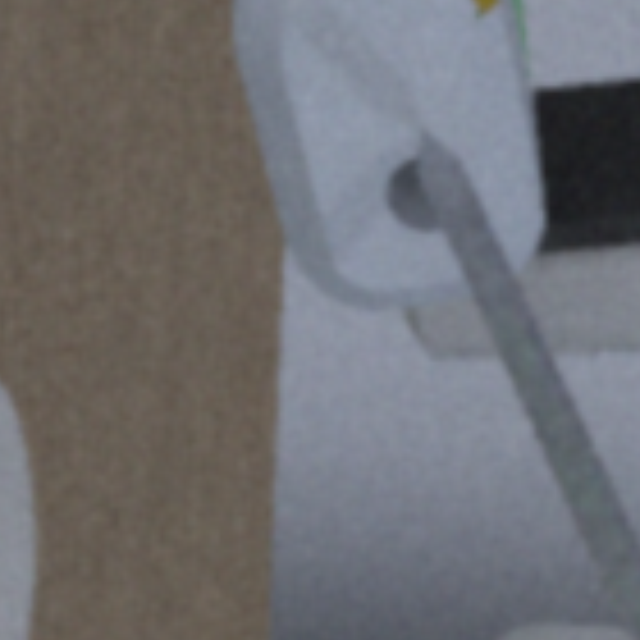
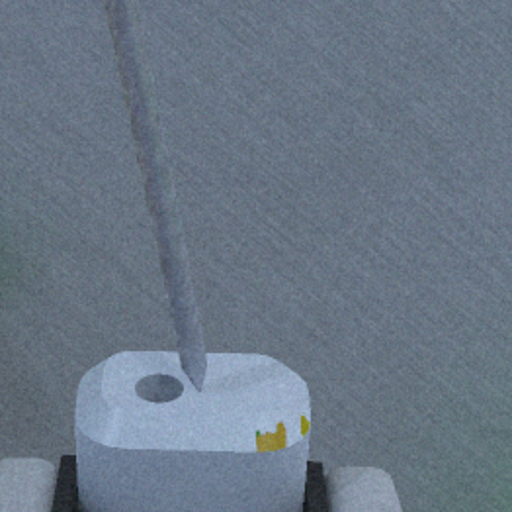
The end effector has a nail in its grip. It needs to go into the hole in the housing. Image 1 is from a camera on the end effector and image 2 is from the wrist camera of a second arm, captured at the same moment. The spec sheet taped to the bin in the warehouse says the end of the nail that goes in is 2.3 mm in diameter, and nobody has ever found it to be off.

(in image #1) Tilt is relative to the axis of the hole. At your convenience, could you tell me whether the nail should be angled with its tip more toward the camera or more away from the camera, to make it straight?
Away

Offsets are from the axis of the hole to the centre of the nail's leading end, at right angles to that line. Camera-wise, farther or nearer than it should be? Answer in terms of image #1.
Nearer

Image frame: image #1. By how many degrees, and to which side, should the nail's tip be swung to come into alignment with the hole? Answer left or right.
13 degrees, right

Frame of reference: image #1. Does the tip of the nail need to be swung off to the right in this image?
Yes.

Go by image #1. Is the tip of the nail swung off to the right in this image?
No.
